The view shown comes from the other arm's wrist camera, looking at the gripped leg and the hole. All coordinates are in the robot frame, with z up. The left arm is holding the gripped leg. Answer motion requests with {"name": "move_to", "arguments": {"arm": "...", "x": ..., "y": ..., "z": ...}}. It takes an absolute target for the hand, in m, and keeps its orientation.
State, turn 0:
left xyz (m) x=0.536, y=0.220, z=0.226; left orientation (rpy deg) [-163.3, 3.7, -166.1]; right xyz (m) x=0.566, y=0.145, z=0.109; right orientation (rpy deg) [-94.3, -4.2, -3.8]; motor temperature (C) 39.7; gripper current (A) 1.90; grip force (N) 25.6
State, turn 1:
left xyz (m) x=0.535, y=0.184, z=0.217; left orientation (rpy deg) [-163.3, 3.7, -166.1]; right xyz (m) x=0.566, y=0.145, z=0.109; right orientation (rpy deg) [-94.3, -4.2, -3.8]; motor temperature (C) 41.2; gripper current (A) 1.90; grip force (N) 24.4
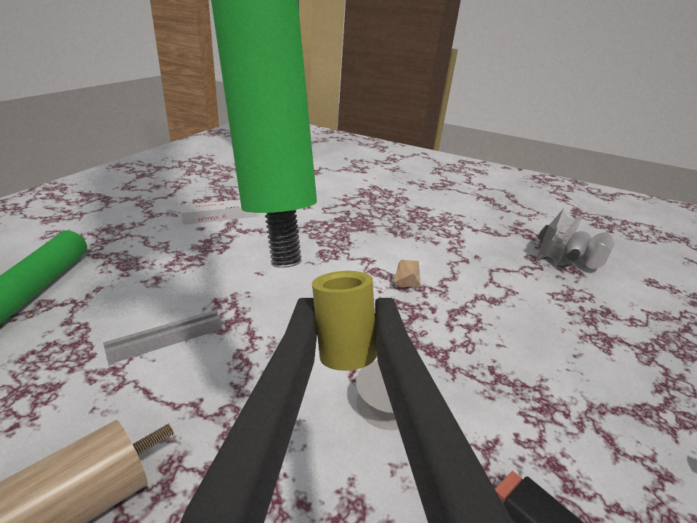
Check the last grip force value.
24.4 N
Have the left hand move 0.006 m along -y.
{"name": "move_to", "arguments": {"arm": "left", "x": 0.535, "y": 0.178, "z": 0.217}}
